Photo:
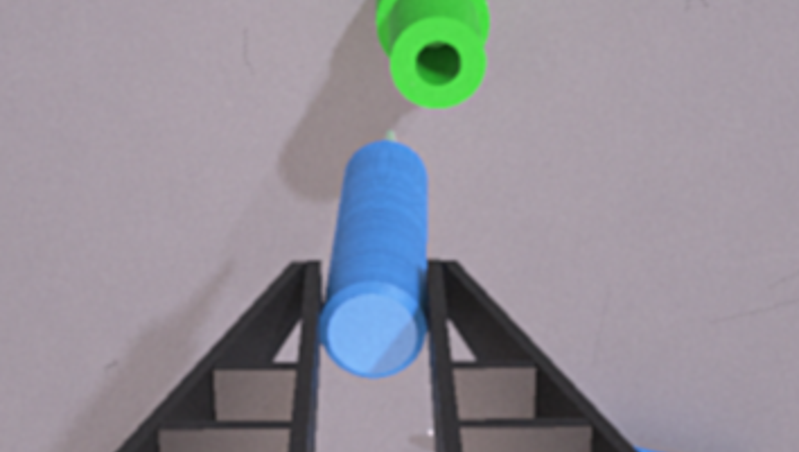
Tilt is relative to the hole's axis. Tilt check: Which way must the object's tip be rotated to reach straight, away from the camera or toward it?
The tip must be rotated 4° toward the camera.
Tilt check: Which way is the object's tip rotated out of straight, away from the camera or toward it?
The tip is rotated 4° away from the camera.
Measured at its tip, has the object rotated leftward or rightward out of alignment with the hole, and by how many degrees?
Rightward, 2°
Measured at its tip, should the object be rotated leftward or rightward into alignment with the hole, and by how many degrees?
Leftward, 2°
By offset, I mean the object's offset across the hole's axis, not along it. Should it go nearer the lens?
Yes
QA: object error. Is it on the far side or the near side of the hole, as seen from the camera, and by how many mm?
Far side, 5 mm
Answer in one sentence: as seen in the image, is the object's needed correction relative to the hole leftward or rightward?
Its needed correction is rightward.
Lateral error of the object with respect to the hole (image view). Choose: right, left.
Left
